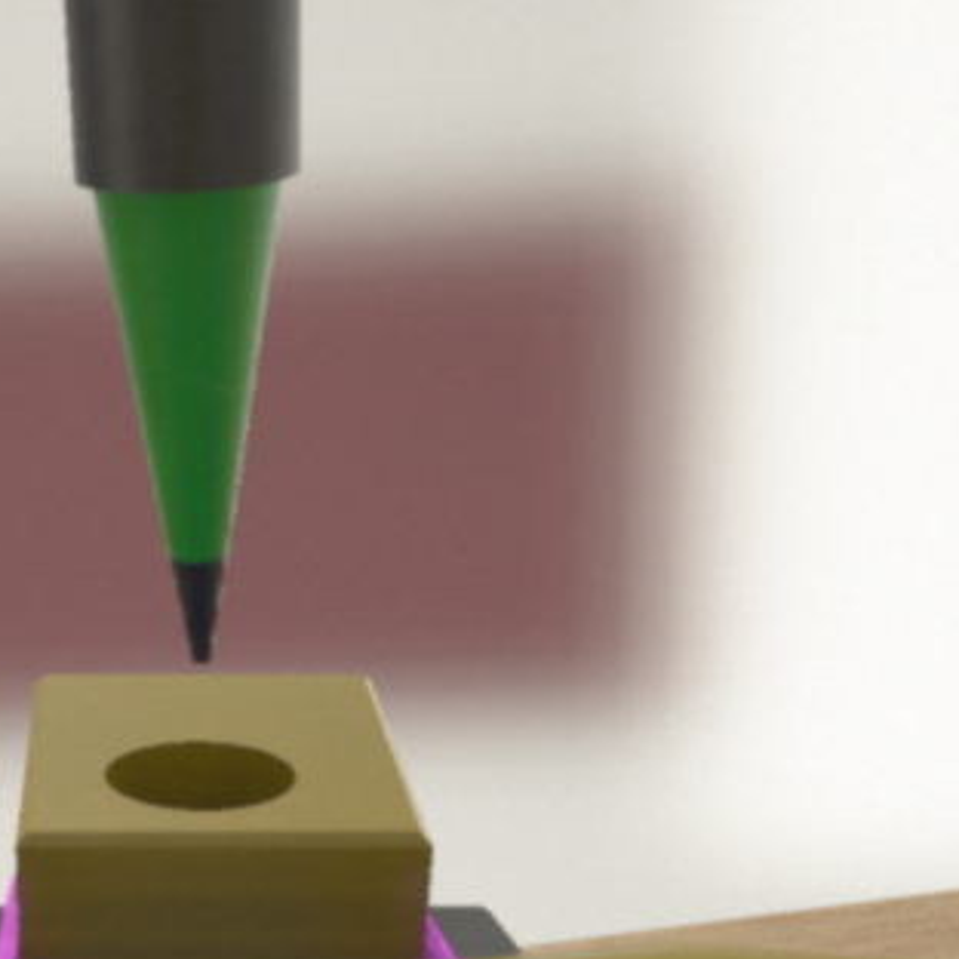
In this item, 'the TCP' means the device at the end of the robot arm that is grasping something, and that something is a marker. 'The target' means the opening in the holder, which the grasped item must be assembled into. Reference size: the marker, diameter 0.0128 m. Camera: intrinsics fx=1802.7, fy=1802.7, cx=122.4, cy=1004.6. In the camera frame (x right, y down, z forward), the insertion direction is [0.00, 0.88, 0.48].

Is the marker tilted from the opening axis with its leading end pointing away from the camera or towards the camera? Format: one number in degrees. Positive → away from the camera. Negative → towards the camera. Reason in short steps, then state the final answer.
If it were straight, the marker would be seen about 72° from end-on
It's seen about 68° from end-on
Its back end leans 72 - 68 = 4° towards the camera, so its leading end points away from the camera
Answer: 4
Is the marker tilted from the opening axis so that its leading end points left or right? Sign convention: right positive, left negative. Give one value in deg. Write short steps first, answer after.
Leading end at (201, 660)
30 mm back along its center line: (186, 156)
If it were straight, that would be at (212, 151)
The difference has a component of 25.4 px left
At about 17.66 px/mm, that's 25.4 / 17.66 = 1.4 mm
Its back end leans asin(1.4 / 30) = 3° that way, so its leading end points right
Answer: 3
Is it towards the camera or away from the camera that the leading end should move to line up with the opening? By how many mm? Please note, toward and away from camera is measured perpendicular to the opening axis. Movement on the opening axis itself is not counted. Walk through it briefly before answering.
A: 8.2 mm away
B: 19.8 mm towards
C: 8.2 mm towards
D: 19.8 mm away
Leading end at (201, 660), opening at (200, 774)
Gap along the axis ≈ 11.0 mm
Pushed straight in, it lands at (198, 818)
Its miss has a component of 43.6 px towards the camera
Scale that way ≈ 5.32 px/mm
Offset = 43.6 / 5.32 = 8.2 mm
Answer: A
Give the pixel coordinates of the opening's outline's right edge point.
(296, 776)
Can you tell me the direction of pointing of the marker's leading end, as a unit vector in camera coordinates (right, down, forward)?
[0.05, 0.84, 0.54]
